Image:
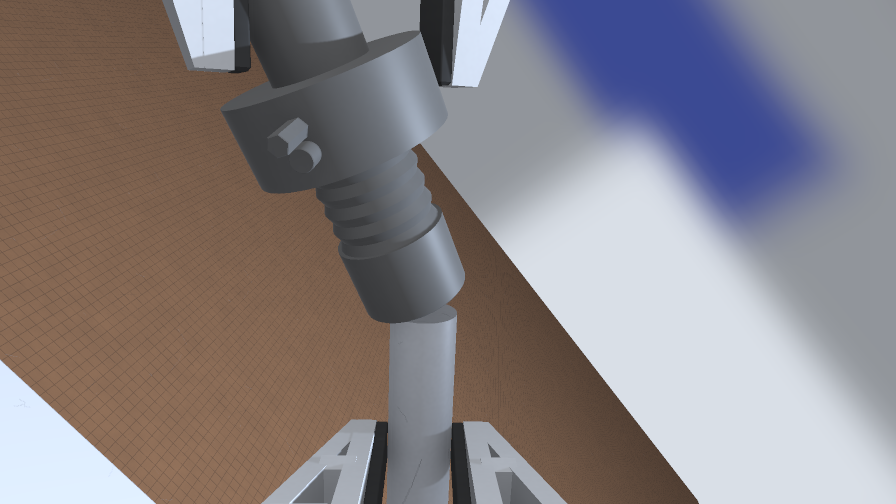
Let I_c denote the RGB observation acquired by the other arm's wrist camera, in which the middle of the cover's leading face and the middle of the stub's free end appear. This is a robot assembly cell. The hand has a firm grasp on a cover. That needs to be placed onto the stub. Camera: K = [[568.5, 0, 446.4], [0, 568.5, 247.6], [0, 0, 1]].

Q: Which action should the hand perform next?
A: Swing the cover's back end 21° right and 13° away from the camera, pivoting on its leading end. Shift the cover 1.4 mm right and 0.6 mm away from the camera. Then push it straight on.
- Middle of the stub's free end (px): [423, 311]
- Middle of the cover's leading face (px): [416, 291]
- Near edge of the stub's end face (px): [423, 323]
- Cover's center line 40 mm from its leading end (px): [314, 52]
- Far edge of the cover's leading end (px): [413, 267]
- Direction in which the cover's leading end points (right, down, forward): [0.32, 0.84, 0.43]
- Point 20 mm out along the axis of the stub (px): [427, 193]
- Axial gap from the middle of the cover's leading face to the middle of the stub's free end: 3.7 mm
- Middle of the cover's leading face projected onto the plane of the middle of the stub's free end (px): [415, 312]
